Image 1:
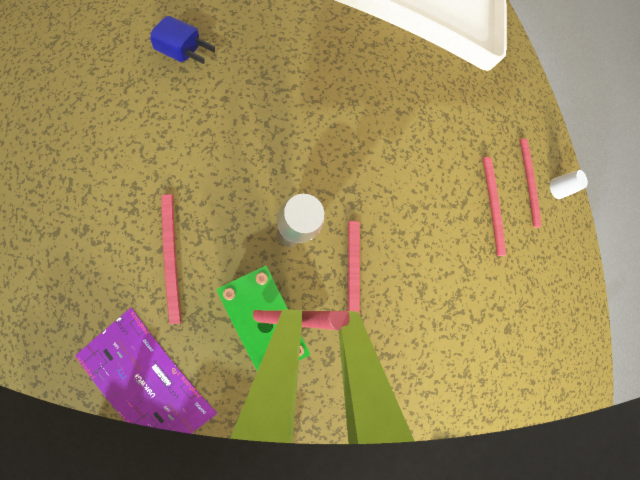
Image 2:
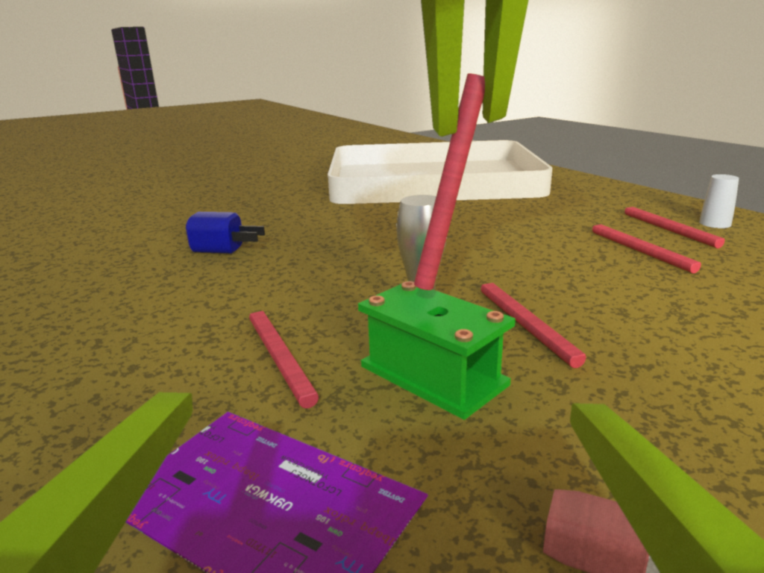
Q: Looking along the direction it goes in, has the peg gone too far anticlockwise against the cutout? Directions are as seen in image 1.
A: No

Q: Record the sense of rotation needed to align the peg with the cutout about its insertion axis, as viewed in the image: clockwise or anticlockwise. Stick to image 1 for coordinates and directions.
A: anticlockwise

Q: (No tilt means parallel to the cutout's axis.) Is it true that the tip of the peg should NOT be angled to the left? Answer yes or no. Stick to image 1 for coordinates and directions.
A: yes

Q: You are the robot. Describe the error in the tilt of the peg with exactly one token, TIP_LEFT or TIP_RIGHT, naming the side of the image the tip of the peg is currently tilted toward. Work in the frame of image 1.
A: TIP_LEFT

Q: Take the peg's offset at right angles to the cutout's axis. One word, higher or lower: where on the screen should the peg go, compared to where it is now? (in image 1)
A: lower

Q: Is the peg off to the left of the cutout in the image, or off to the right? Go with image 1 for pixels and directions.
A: It's off to the left.

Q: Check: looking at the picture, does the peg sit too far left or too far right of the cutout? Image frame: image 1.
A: Too far left

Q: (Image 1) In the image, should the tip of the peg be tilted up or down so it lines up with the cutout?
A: up

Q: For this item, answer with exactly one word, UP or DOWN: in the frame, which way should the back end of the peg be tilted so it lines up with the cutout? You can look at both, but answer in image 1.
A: DOWN
